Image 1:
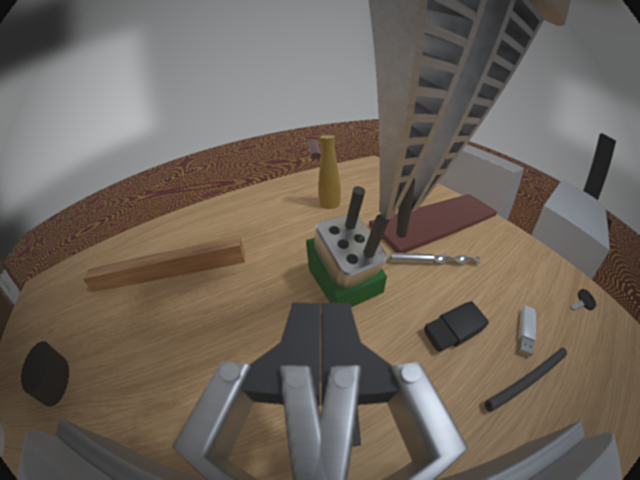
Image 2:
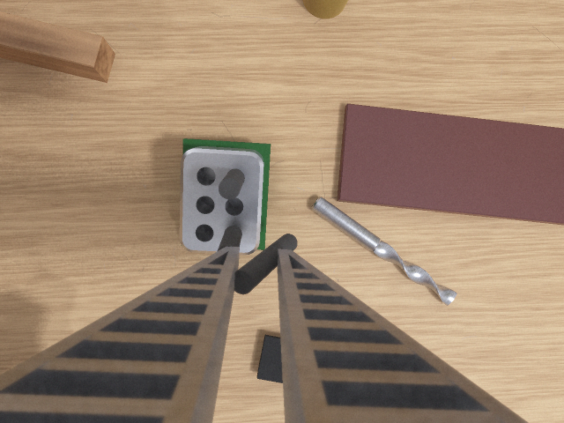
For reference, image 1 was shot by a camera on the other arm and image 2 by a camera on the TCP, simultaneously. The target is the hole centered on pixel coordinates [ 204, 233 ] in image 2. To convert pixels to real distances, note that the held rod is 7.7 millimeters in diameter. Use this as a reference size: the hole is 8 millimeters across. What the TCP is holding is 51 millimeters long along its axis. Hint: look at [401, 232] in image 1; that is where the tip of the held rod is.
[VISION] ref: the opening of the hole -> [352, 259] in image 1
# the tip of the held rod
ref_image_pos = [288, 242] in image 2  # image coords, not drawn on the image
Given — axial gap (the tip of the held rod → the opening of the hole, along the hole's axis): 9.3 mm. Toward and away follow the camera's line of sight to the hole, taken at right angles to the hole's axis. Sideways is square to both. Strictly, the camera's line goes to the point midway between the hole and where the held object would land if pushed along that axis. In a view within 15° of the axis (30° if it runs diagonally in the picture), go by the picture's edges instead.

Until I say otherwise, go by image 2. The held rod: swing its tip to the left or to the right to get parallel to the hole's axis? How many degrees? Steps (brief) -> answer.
Tip at [288, 242]
50 mm back along its center line: [243, 281]
If it were straight, that would be at [297, 285]
The difference has a component of 53.7 px to the left
At about 3.24 px/mm, that's 53.7 / 3.24 = 16.6 mm
Its rear end leans asin(16.6 / 50) = 19° that way, so its tip points to the right
Final answer: left, 19°

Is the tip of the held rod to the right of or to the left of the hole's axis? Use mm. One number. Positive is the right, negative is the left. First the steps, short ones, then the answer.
Tip at [288, 242], hole at [204, 233]
Gap along the axis ≈ 9.3 mm
Pushed straight in, it lands at [287, 236]
Its miss has a component of 83.0 px to the right
Scale that way ≈ 2.29 px/mm
Offset = 83.0 / 2.29 = 36.2 mm
Final answer: 36.2

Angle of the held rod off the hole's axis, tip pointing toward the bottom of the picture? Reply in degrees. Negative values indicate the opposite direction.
1

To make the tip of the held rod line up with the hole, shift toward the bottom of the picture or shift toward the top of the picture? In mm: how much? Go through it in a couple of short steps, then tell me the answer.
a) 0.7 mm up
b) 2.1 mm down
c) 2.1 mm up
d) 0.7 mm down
Tip at [288, 242], hole at [204, 233]
Gap along the axis ≈ 9.3 mm
Pushed straight in, it lands at [287, 236]
Its miss has a component of 4.6 px toward the bottom of the picture
Scale that way ≈ 2.22 px/mm
Offset = 4.6 / 2.22 = 2.1 mm
Final answer: c

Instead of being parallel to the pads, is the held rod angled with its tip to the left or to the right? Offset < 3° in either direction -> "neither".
right

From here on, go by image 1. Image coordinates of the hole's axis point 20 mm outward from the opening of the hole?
[359, 239]

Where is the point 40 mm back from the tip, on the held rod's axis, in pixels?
[406, 194]

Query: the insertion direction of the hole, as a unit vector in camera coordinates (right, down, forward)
[-0.07, 0.61, 0.79]

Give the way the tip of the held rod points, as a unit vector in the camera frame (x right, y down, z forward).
[0.23, 0.47, 0.85]

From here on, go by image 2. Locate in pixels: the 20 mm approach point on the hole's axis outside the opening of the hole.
[197, 245]

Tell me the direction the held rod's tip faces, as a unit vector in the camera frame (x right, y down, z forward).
[0.30, -0.17, 0.94]

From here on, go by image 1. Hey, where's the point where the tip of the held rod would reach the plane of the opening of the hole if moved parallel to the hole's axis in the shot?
[397, 241]

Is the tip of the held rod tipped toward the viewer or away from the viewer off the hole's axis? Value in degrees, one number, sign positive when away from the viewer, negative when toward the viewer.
16
